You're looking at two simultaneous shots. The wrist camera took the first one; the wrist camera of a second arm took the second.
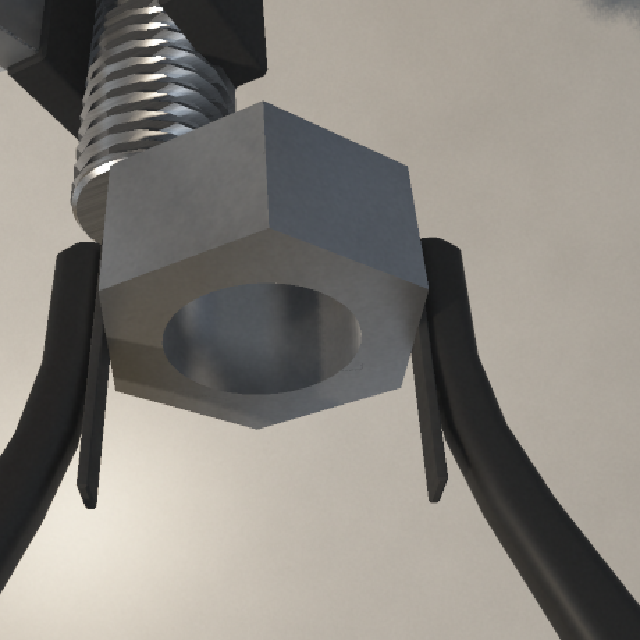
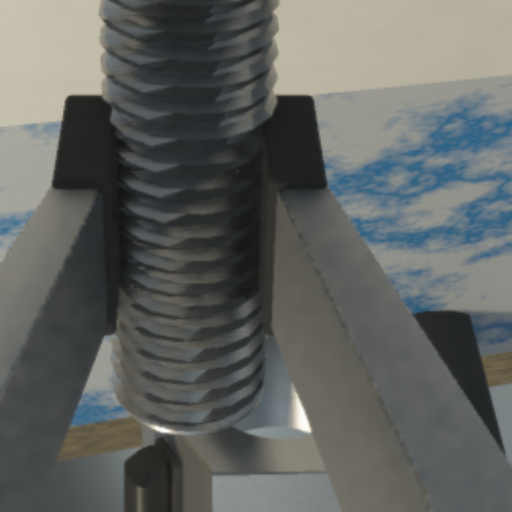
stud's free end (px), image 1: [153, 214]
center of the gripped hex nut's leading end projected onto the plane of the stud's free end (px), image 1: [257, 200]
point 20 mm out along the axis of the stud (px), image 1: [146, 332]
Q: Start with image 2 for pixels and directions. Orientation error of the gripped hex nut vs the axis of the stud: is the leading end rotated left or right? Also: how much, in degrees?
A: left, 1°
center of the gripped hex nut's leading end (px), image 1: [257, 220]
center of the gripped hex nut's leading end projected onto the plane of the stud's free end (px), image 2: [281, 363]
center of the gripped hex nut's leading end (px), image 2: [280, 382]
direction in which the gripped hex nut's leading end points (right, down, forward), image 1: [-0.04, -0.79, 0.61]
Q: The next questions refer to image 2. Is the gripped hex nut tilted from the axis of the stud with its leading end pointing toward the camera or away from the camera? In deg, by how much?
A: away, 1°
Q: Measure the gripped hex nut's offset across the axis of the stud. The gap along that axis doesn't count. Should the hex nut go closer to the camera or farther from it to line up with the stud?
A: Closer
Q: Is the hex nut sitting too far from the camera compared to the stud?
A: Yes
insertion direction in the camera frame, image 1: [-0.03, -0.81, 0.59]
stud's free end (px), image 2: [189, 383]
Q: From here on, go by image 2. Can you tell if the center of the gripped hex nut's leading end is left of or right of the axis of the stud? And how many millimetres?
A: right, 14.2 mm
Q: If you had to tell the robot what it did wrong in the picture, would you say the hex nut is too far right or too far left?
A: I'd say it's too far right.
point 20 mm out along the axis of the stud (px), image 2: [189, 480]
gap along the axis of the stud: 3.7 mm
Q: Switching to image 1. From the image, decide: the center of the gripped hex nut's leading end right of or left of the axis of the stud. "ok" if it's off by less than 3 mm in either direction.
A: right
